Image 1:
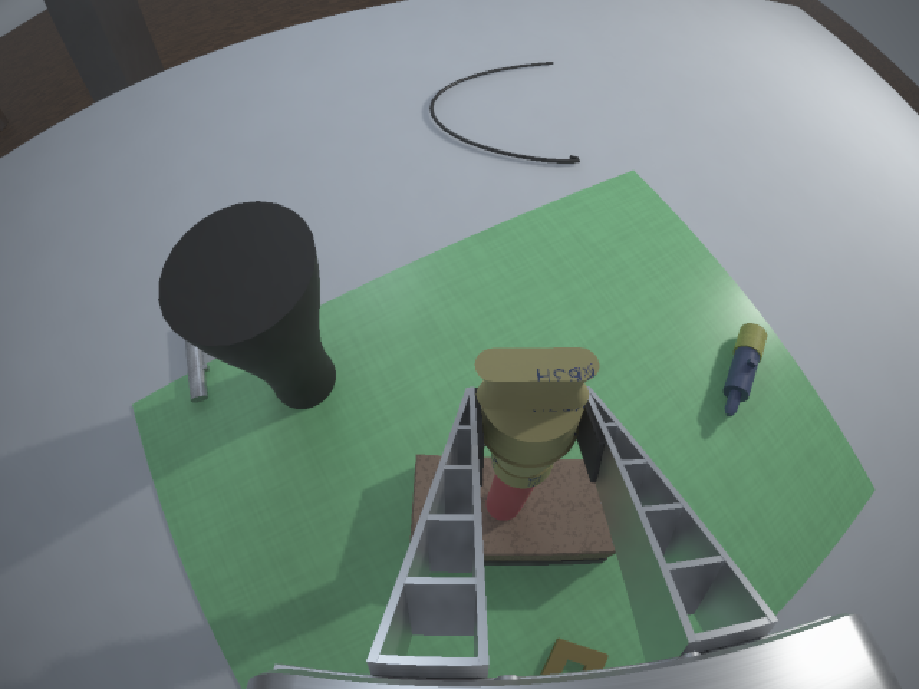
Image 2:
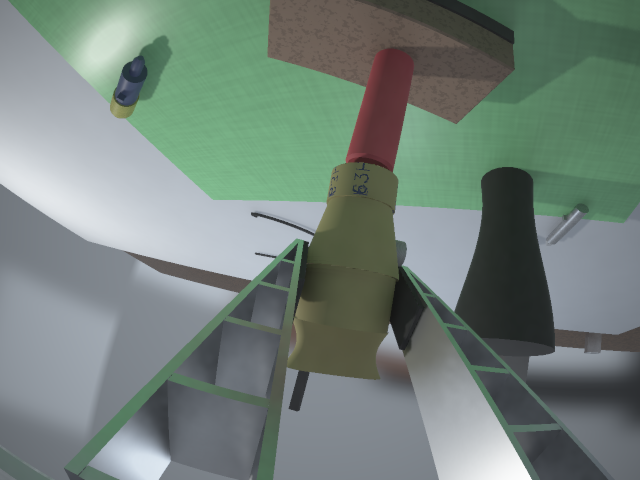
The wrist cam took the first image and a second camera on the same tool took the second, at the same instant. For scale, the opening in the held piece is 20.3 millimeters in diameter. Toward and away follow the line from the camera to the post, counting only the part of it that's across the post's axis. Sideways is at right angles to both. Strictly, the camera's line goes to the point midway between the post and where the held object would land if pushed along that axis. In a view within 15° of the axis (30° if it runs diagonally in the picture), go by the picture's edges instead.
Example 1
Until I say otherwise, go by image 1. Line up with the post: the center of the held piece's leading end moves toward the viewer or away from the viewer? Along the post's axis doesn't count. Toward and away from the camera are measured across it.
toward
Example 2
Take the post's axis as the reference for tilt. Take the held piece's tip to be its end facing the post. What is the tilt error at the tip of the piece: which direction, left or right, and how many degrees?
Right, 5°
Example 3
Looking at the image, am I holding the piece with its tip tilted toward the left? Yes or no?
No
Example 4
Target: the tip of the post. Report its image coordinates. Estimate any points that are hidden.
(521, 466)
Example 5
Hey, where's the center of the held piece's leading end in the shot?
(522, 459)
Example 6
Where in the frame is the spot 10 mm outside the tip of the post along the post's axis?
(524, 458)
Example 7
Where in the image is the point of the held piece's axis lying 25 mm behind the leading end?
(526, 436)
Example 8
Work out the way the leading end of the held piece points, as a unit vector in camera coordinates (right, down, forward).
[0.06, 0.57, 0.82]
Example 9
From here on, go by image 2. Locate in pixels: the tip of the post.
(368, 168)
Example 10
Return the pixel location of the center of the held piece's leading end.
(365, 177)
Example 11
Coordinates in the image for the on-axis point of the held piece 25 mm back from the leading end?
(355, 236)
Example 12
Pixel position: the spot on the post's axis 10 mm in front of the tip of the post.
(362, 190)
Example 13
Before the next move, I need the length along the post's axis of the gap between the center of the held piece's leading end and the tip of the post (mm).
3.3 mm
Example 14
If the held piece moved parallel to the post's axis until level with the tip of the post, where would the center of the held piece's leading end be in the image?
(366, 170)
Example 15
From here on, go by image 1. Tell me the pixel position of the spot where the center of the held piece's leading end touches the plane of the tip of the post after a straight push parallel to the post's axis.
(521, 462)
